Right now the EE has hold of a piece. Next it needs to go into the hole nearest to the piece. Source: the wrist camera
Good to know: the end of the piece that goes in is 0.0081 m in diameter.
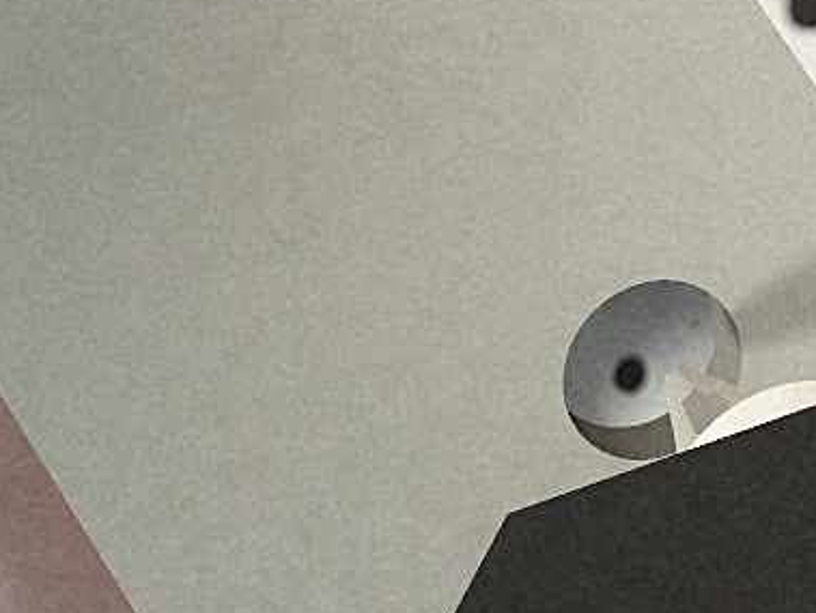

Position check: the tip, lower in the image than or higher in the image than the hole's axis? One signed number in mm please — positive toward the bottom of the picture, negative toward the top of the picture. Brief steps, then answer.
Tip at (679, 381), hole at (654, 370)
Gap along the axis ≈ 2.7 mm
Pushed straight in, it lands at (664, 363)
Its miss has a component of 5.2 px toward the top of the picture
Scale that way ≈ 18.84 px/mm
Offset = 5.2 / 18.84 = 0.3 mm
Answer: -0.3

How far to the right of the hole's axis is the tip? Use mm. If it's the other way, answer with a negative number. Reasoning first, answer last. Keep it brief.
Tip at (679, 381), hole at (654, 370)
Gap along the axis ≈ 2.7 mm
Pushed straight in, it lands at (664, 363)
Its miss has a component of 10.8 px to the right
Scale that way ≈ 19.21 px/mm
Offset = 10.8 / 19.21 = 0.6 mm
Answer: +0.6
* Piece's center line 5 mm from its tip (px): (709, 417)
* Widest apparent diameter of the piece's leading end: 34 px
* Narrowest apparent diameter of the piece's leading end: 29 px
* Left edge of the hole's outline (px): (562, 384)
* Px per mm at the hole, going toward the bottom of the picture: 18.9
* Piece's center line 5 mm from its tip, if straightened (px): (709, 417)
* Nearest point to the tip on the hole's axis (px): (669, 388)
